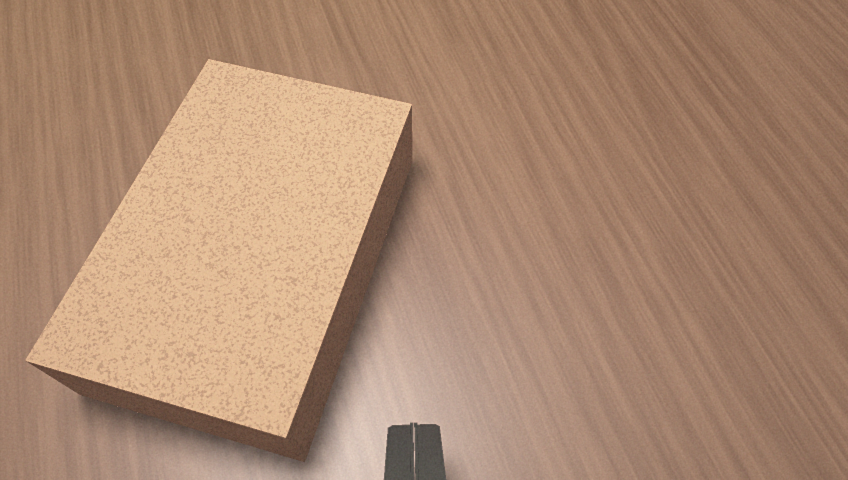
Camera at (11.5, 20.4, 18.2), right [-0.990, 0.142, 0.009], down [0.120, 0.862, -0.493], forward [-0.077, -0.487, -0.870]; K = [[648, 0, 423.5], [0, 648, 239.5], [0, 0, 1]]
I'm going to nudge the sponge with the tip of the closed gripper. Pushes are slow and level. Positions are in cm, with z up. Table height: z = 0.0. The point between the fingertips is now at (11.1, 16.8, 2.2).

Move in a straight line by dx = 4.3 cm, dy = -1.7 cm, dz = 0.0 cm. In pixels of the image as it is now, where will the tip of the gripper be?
(236, 391)

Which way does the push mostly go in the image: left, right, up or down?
left

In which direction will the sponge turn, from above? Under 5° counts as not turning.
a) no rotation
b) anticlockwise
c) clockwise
c
